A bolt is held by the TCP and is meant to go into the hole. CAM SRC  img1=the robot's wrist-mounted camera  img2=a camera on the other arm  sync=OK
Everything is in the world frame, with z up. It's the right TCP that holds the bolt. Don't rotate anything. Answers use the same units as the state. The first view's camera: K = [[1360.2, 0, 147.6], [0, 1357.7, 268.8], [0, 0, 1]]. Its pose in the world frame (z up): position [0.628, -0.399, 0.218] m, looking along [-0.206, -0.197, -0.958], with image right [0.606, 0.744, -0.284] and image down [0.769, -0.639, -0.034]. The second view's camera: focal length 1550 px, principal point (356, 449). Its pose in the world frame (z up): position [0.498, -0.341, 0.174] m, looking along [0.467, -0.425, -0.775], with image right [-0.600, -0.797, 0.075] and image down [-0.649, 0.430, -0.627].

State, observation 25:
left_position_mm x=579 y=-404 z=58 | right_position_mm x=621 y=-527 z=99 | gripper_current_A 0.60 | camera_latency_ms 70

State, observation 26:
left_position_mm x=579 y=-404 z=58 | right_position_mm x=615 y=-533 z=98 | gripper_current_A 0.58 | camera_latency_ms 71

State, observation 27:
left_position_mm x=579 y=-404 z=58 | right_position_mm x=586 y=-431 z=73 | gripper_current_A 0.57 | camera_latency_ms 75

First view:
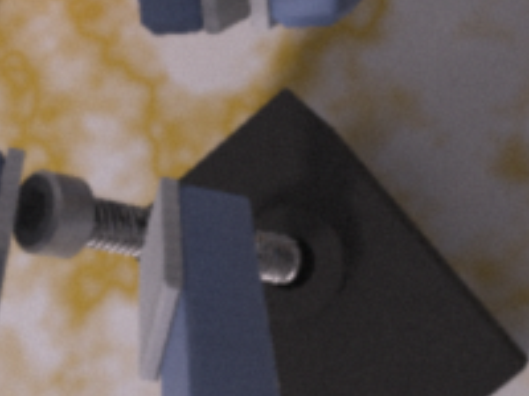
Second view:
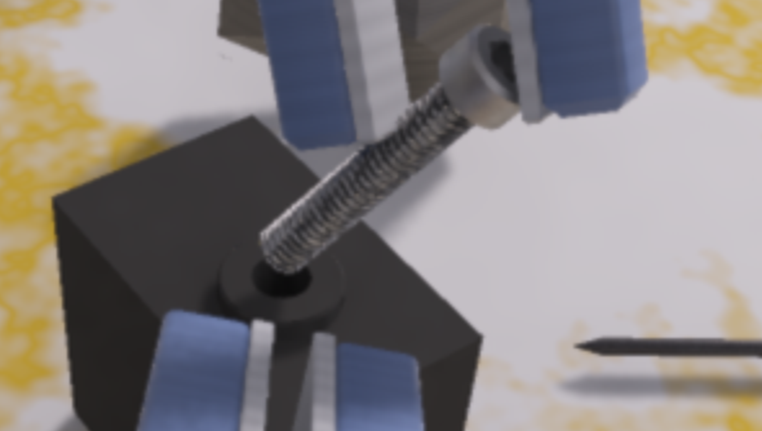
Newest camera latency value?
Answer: 75 ms
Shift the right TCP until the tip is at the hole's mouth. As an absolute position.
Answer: x=586 y=-431 z=69
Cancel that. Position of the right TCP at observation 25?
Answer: x=621 y=-527 z=99
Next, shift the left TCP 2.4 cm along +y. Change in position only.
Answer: x=0 y=24 z=0
